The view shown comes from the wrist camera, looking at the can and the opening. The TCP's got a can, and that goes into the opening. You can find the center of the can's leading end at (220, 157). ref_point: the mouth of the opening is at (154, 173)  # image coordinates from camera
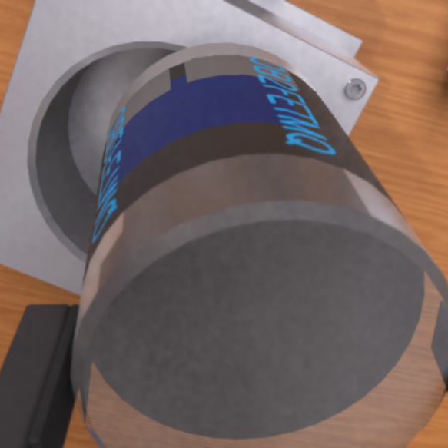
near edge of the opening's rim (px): (178, 52)
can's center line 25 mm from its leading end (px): (229, 195)
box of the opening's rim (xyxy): [34, 48, 273, 281]
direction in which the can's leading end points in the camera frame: [-0.11, -0.53, 0.84]
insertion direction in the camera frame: [-0.01, -0.43, 0.90]
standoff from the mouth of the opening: 15 mm
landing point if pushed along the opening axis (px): (221, 144)

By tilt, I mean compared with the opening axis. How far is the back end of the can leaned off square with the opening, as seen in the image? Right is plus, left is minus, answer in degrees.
7°

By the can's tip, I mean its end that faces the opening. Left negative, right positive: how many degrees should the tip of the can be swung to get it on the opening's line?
7°

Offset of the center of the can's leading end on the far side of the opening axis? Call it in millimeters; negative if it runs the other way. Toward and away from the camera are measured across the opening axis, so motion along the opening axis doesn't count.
-14

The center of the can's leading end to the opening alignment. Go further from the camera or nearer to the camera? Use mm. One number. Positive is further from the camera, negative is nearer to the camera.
14

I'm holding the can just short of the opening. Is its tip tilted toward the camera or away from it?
Toward the camera.

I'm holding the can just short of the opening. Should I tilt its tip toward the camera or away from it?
Away from the camera.
